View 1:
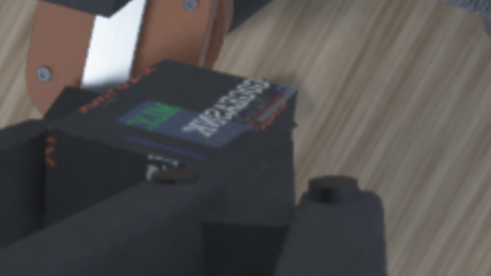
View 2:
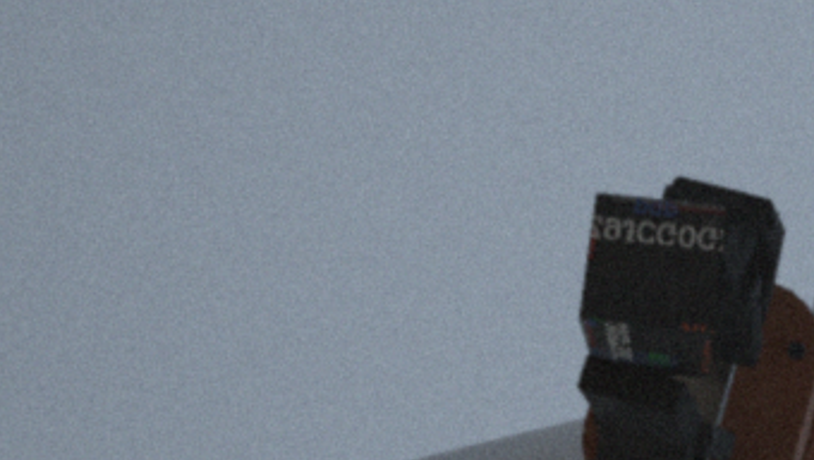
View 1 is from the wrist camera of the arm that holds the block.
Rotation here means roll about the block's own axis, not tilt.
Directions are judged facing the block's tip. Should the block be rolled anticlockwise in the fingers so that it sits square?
no

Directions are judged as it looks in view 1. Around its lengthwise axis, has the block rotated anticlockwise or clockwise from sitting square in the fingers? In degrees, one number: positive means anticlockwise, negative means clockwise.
-10.6

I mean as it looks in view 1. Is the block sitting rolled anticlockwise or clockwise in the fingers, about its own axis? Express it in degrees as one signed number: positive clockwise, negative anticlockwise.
+10.6

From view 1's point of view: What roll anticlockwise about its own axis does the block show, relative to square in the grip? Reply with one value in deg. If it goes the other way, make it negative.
-10.6
